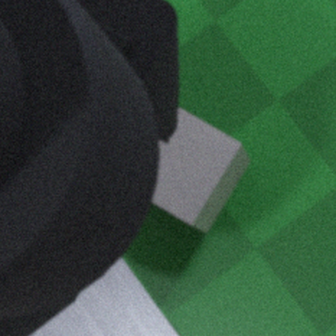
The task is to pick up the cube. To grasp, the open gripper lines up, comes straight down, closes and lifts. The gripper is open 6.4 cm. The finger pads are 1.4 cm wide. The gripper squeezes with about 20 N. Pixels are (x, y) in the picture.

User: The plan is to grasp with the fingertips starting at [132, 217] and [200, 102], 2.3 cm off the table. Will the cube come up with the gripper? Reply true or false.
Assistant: true
